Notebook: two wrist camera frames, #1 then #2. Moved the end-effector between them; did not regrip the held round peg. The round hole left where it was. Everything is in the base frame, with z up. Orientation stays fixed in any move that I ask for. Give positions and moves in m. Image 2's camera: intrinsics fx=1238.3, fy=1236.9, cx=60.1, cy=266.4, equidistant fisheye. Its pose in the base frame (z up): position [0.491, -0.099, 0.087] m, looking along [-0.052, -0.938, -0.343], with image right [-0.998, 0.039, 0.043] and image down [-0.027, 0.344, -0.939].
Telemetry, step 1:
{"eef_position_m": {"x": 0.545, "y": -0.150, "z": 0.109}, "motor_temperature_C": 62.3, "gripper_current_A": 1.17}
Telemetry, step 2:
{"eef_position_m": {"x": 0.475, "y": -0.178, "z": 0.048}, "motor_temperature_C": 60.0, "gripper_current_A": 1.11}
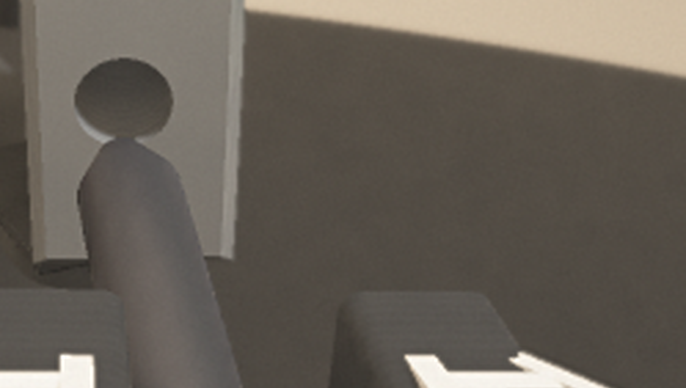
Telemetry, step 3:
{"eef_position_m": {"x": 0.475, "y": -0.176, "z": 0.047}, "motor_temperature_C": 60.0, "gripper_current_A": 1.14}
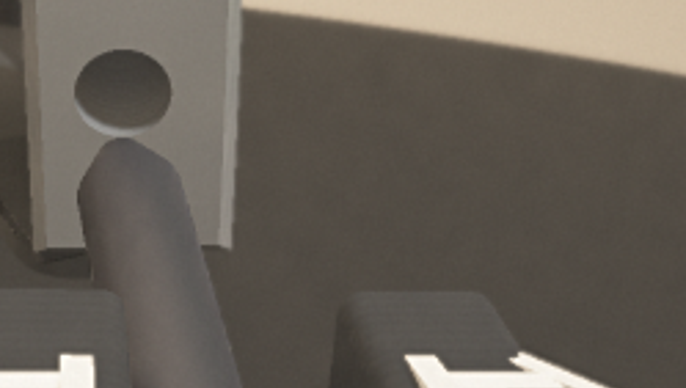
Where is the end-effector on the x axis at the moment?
0.475
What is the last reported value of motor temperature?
60.0 C
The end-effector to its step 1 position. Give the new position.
{"x": 0.545, "y": -0.150, "z": 0.109}
